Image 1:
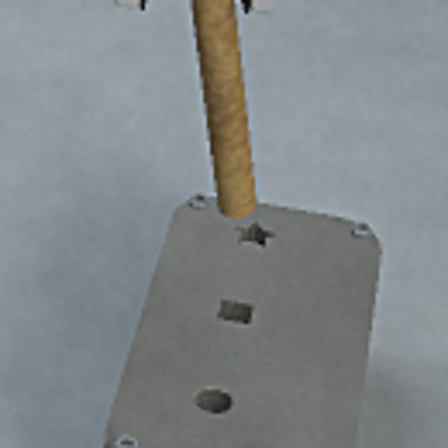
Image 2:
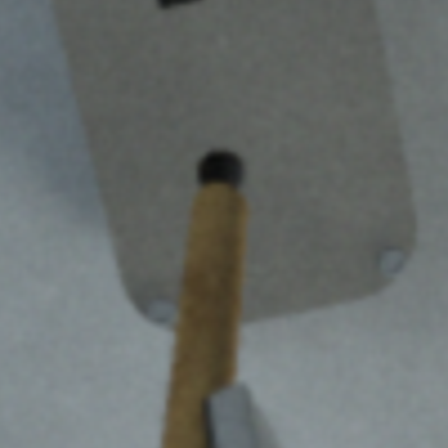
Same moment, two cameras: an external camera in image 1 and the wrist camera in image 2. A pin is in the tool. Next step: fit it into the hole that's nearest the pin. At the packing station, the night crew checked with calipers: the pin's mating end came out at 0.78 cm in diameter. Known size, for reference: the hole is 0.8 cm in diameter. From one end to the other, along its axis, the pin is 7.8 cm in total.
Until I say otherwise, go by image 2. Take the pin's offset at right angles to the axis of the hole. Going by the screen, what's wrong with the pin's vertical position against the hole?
It's high

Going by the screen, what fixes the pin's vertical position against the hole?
Bring it lower

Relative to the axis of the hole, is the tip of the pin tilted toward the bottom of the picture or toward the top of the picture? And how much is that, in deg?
Up, 18 deg

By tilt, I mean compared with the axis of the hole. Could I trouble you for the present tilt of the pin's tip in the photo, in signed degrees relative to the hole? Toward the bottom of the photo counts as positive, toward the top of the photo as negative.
-18°

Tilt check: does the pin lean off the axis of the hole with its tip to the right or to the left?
Right

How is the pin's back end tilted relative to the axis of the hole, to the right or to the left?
Left
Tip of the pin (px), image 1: x=237, y=204
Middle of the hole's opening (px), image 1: x=213, y=399
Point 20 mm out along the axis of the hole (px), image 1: x=225, y=324
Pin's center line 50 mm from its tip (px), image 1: x=214, y=13
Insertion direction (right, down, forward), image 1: [-0.07, 0.80, 0.59]
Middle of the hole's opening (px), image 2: x=220, y=173
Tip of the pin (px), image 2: x=219, y=208
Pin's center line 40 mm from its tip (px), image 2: x=202, y=387
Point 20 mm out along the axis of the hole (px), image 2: x=228, y=201
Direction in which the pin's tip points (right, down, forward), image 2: [0.11, -0.67, 0.73]
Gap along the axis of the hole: 45.7 mm
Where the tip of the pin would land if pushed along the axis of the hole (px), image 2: x=203, y=142
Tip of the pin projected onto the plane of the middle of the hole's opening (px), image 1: x=210, y=382

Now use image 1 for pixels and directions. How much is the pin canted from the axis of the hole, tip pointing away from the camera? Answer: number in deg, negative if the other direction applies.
15

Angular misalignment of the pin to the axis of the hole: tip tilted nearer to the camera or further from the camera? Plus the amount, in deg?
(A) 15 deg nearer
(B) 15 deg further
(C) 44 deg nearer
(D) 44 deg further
B
